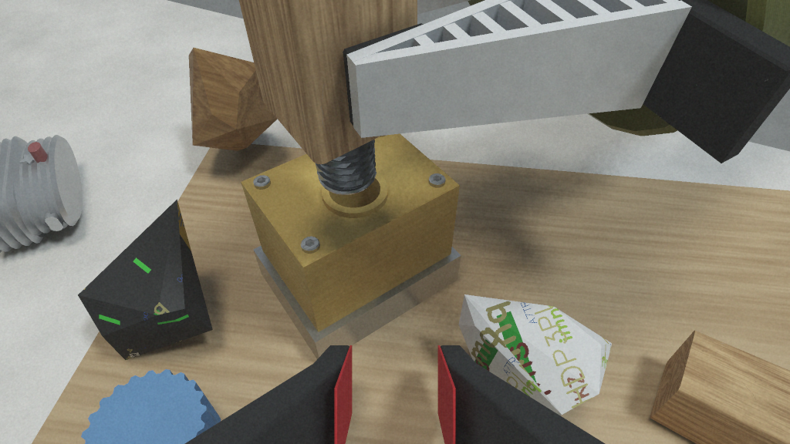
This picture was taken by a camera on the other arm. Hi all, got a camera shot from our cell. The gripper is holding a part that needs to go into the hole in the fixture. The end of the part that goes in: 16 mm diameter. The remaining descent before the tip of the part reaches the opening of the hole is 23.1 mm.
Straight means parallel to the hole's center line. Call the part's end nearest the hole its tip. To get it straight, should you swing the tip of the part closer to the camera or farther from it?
closer
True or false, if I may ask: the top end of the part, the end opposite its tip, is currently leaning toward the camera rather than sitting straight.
True
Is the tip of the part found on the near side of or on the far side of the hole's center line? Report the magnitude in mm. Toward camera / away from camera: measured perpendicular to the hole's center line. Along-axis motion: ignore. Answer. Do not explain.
18 mm to the near side
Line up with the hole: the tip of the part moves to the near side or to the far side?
Far side
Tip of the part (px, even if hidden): (347, 173)
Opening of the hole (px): (354, 189)
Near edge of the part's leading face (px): (348, 194)
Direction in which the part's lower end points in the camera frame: [0.00, 0.59, 0.80]
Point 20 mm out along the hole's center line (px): (350, 140)
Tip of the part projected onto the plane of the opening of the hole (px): (352, 230)
